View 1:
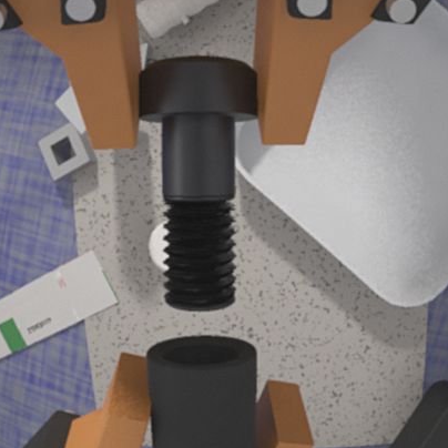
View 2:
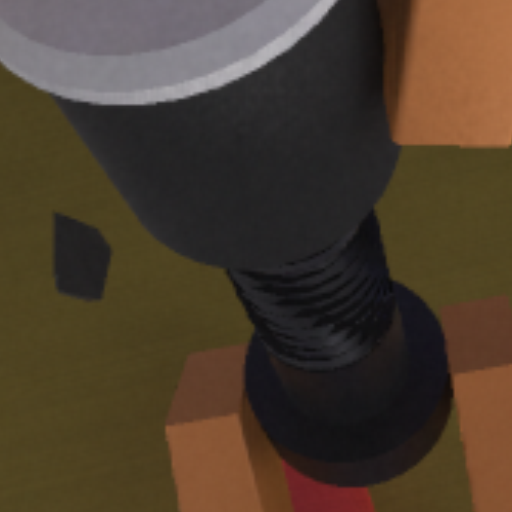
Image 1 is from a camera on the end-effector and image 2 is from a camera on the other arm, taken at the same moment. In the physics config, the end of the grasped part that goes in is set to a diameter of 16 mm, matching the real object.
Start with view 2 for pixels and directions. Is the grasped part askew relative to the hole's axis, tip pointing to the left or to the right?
right
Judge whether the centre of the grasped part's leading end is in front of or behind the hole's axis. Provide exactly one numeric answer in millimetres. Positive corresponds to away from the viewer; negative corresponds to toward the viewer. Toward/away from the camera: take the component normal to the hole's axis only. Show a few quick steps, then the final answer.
View 2: tip at (283, 196), hole at (258, 136)
View 1: tip at (200, 301), hole at (201, 349)
Let g be the gap along the axis, d the offset away from view 2's camera, and s the offset to the right in view 2
s ≈ -0.1 mm
In view 2 it looks 6.0 mm out along the axis: 0.52 g - 0.86 d = 6.0
In view 1 it looks 10.5 mm out along the axis: 0.95 g + 0.3 d + 0.08 s = 10.5
Solving: g = 11.1 mm, d = -0.2 mm
Answer: -0.2
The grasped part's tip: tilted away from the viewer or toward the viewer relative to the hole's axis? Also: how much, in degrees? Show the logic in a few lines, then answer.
Tip at (283, 196)
50 mm back along its center line: (357, 398)
If it were straight, that would be at (357, 366)
The difference has a component of 29.7 px toward the viewer
At about 7.42 px/mm, that's 29.7 / 7.42 = 4.0 mm
Its rear end leans asin(4.0 / 50) = 5° that way, so its tip points away from the viewer
Answer: 5 degrees away
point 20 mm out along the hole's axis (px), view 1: (199, 261)
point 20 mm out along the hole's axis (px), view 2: (300, 232)
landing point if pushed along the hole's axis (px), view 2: (258, 139)
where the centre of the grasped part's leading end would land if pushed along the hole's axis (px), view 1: (201, 350)
